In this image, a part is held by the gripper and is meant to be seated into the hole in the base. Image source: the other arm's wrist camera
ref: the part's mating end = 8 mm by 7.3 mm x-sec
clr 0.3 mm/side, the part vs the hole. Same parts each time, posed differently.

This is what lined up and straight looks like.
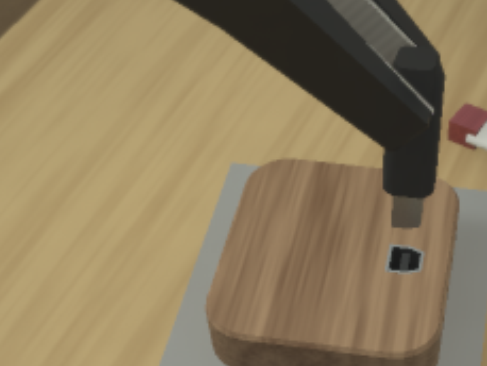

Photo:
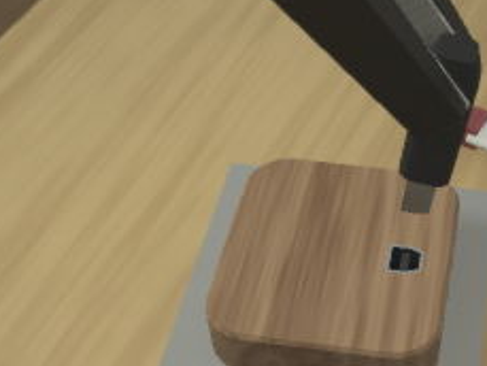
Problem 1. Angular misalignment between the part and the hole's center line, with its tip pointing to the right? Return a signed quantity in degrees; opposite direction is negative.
-8.3

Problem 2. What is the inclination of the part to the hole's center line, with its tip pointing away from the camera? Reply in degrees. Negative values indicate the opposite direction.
3.7

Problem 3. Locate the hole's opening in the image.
(405, 259)
